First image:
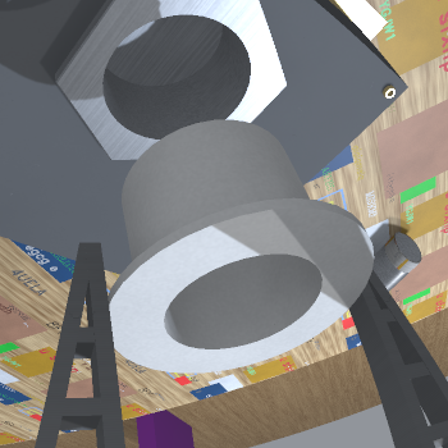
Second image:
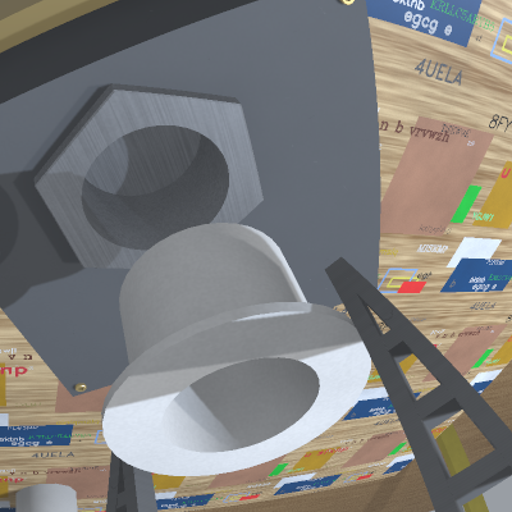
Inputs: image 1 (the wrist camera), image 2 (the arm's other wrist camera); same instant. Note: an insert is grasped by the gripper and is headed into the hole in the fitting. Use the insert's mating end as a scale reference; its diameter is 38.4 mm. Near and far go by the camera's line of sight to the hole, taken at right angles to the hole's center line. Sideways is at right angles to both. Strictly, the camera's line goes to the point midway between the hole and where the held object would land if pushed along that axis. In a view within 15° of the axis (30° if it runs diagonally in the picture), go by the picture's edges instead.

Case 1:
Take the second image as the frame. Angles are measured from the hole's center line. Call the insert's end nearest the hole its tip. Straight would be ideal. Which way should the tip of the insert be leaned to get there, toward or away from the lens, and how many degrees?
Toward the lens, 3°
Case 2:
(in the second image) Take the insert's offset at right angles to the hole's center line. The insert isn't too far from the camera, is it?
Yes, it is.
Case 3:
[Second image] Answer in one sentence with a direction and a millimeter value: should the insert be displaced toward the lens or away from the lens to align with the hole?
It should be displaced 3.8 mm toward the lens.
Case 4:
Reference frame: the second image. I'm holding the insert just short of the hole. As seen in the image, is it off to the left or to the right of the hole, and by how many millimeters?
To the right, 2.2 mm
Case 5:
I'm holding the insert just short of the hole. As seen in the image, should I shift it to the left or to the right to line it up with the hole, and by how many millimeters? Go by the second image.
To the left, 2.2 mm
